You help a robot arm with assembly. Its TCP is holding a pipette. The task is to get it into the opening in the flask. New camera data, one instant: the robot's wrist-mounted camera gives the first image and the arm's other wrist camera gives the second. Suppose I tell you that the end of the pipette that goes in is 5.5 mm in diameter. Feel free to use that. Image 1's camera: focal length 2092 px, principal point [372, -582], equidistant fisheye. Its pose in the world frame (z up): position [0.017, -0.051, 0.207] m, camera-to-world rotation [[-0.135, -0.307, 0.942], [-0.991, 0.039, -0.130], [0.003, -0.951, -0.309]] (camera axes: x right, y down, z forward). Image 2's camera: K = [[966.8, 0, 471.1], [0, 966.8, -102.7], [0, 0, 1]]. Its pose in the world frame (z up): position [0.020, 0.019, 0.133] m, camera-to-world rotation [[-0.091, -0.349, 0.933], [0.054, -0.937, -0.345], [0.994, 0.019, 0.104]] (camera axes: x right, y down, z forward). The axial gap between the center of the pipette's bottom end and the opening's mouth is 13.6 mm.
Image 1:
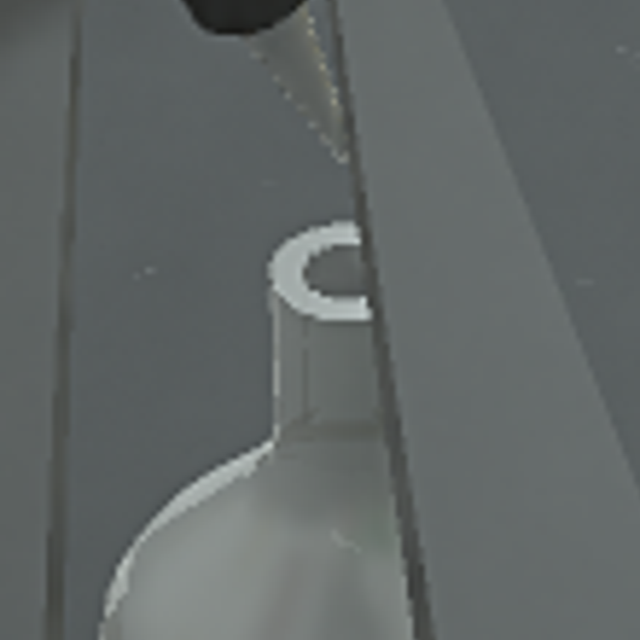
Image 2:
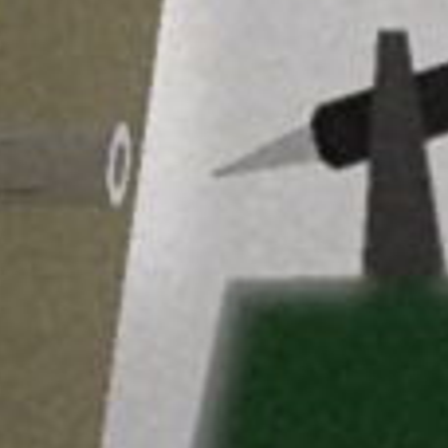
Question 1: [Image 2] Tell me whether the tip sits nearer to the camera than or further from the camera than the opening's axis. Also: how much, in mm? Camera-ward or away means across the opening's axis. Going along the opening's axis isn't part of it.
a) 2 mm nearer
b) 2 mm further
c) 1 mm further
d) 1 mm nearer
a
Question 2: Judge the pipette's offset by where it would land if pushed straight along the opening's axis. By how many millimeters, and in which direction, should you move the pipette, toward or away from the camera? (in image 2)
2 mm away from the camera
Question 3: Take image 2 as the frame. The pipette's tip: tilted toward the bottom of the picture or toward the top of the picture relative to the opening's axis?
Down
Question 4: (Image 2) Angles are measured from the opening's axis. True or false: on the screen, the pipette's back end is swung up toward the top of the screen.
True
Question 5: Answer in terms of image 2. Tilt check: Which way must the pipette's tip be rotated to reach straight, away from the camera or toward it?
The tip must be rotated 14° toward the camera.
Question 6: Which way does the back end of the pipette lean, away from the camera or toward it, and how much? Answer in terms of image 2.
Toward the camera, 14 degrees.
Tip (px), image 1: [347, 158]
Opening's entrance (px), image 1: [345, 271]
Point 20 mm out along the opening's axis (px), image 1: [344, 63]
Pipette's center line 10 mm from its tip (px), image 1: [294, 60]
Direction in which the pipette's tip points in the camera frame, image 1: [0.36, 0.86, 0.35]
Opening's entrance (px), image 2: [119, 164]
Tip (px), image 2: [214, 174]
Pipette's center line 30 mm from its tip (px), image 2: [416, 108]
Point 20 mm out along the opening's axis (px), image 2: [263, 163]
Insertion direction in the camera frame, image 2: [-0.99, -0.02, -0.10]
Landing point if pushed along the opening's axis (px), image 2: [114, 175]
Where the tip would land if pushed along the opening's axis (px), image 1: [348, 296]
